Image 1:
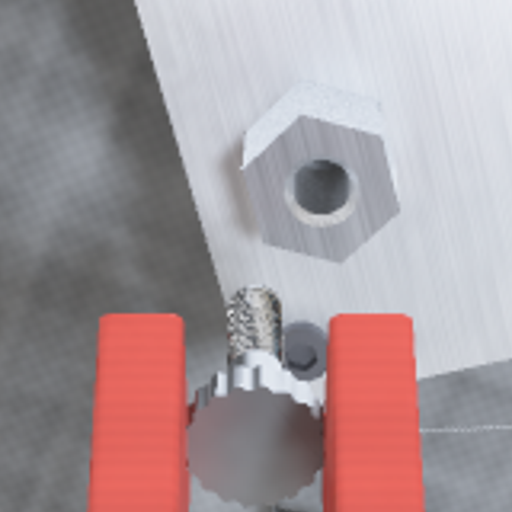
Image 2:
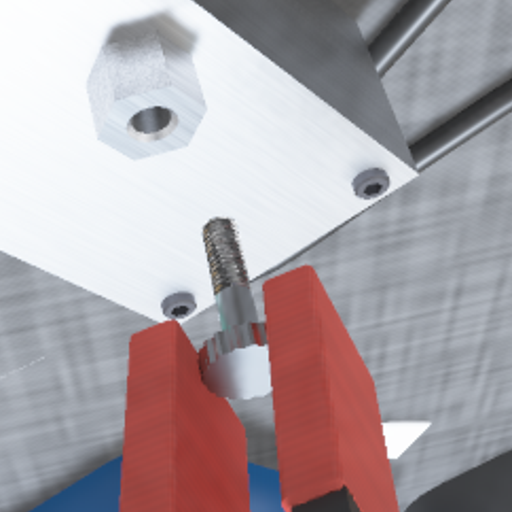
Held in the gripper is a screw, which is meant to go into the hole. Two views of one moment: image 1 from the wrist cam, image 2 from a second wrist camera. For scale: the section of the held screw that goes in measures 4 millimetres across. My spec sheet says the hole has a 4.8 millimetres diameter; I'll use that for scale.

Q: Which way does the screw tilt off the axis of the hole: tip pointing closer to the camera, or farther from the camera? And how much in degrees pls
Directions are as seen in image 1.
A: closer, 5 deg

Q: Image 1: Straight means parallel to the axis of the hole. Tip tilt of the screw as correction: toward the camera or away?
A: As correction, the tip should be tilted 5° away from the camera.

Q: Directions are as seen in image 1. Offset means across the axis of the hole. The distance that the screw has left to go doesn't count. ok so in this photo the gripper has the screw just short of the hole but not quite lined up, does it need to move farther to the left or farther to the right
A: farther to the right

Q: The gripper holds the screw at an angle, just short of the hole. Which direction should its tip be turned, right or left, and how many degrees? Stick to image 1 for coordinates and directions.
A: Right, 2 degrees

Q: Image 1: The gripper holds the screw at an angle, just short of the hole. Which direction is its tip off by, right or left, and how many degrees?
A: Left, 2 degrees

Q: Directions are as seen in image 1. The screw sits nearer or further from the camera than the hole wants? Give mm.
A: Further, 2.0 mm.

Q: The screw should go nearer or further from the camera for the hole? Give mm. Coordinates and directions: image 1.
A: Nearer, 2.0 mm.
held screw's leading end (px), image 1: (255, 307)
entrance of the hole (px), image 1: (321, 190)
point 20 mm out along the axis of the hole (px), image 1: (321, 293)
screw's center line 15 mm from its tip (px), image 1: (255, 419)
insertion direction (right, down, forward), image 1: [0.03, -0.50, 0.86]
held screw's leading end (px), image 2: (219, 227)
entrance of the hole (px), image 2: (152, 124)
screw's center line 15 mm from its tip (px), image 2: (244, 343)
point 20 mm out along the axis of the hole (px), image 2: (188, 263)
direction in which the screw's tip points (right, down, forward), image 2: [-0.17, -0.74, 0.65]
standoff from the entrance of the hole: 18.5 mm
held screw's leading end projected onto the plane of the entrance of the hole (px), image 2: (183, 98)
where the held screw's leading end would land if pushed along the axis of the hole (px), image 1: (261, 211)
